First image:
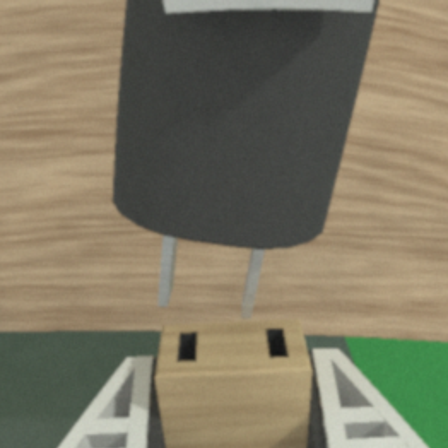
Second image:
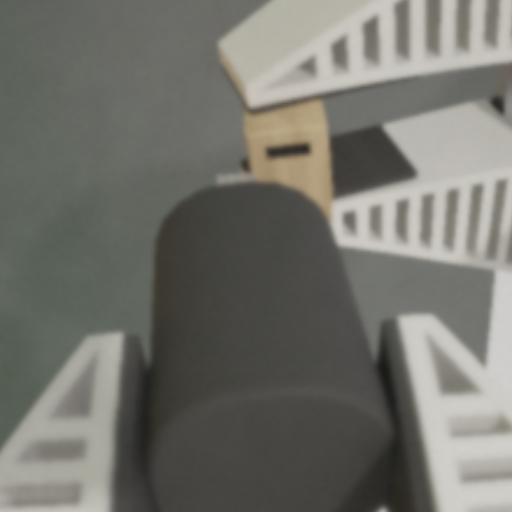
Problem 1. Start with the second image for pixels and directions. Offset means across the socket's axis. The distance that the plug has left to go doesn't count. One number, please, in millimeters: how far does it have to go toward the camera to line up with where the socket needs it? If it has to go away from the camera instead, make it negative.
+4.3 mm
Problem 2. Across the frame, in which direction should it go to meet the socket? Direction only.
right
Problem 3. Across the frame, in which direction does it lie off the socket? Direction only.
left
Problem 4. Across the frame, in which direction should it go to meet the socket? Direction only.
right
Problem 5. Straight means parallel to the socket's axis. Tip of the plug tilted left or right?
Left
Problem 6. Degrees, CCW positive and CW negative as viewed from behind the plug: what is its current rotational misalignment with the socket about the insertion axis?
-4.5°
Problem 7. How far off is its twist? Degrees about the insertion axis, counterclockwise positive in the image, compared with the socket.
-4.5
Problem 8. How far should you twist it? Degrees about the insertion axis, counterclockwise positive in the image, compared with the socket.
+4.5
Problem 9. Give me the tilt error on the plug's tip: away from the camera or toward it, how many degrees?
Away from the camera, 10.4°
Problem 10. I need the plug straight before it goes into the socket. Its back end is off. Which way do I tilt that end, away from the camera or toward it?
Away from the camera.
